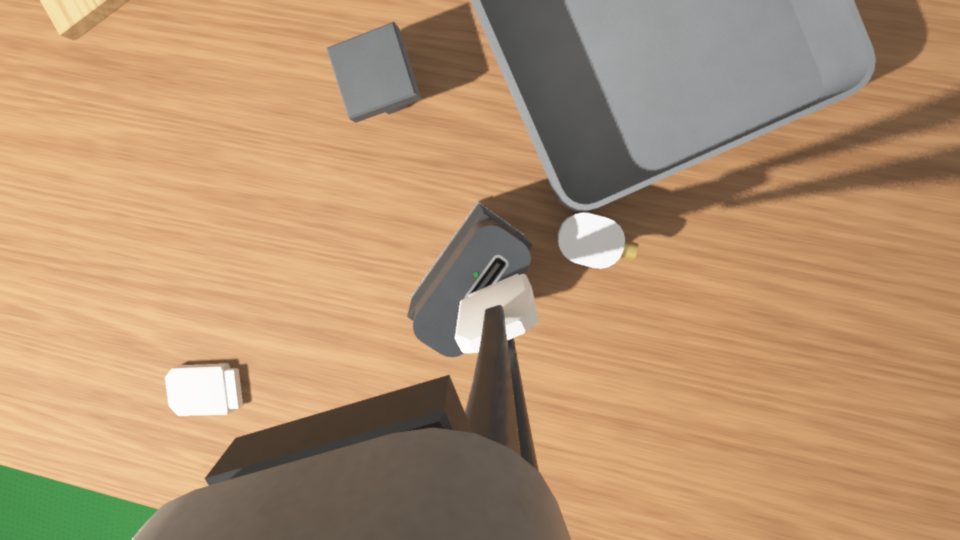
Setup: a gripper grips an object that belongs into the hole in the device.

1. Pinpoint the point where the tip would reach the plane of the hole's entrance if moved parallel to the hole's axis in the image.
[493, 282]

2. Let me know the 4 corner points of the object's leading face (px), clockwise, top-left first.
[467, 295], [518, 273], [523, 283], [472, 305]

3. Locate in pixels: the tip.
[495, 289]

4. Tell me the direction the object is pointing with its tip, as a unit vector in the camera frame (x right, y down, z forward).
[0.02, -0.32, 0.95]

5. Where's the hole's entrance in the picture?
[486, 281]

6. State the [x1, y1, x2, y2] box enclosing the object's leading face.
[467, 273, 523, 305]

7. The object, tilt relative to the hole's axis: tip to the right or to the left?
Right

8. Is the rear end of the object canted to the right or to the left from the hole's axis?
Left

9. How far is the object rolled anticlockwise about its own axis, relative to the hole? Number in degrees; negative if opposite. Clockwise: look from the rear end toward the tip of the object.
-29

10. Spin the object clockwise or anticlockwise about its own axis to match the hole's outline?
Anticlockwise

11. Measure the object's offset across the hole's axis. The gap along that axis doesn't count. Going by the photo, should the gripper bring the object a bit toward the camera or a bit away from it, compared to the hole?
A bit toward the camera, 1.4 mm.

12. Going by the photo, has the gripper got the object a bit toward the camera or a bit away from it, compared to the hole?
A bit away from the camera, 1.4 mm.

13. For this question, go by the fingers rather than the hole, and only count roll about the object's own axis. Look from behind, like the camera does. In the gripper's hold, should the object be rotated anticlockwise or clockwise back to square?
It should be rotated clockwise by 6 degrees.

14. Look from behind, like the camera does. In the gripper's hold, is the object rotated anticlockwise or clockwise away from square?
It's rotated anticlockwise by 6 degrees.

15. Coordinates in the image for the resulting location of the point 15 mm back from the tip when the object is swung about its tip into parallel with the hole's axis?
[499, 299]
